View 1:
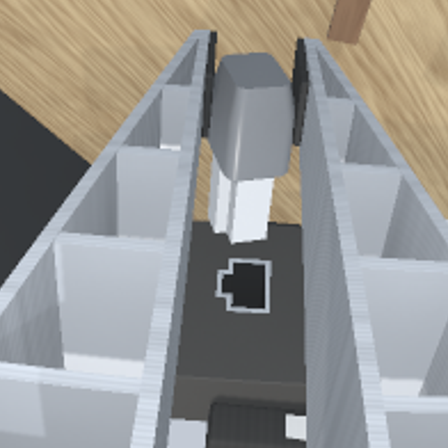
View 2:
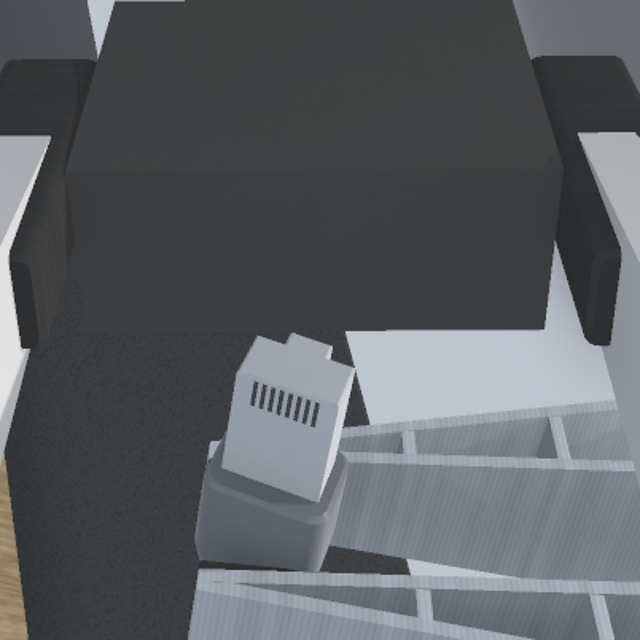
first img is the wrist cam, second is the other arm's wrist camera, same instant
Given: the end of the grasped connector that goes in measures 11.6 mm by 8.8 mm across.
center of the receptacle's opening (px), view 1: [248, 285]
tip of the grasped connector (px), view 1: [239, 222]
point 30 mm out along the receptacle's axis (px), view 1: [260, 183]
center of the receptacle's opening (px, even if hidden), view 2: [285, 239]
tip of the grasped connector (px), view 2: [297, 369]
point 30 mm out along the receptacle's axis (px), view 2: [289, 454]
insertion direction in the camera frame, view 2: [-0.01, -0.86, -0.51]
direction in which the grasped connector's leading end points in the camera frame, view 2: [0.15, -0.86, -0.49]
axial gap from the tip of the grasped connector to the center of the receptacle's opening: 20.4 mm
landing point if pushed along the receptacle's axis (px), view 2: [294, 219]
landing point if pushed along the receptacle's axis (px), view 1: [233, 287]
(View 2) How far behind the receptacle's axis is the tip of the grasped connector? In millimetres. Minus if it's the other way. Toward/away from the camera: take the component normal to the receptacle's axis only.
3.2
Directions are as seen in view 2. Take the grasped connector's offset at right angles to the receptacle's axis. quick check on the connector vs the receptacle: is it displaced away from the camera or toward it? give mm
away from the camera, 3.2 mm
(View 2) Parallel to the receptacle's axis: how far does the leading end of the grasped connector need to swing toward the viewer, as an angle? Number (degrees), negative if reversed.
0.9
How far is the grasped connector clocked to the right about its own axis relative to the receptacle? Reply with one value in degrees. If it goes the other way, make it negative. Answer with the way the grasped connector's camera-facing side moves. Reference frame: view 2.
-17.8
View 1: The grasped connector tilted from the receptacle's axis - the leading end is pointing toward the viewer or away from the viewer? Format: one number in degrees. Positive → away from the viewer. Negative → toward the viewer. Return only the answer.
-8.9
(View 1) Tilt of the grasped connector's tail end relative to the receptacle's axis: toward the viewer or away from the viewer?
away
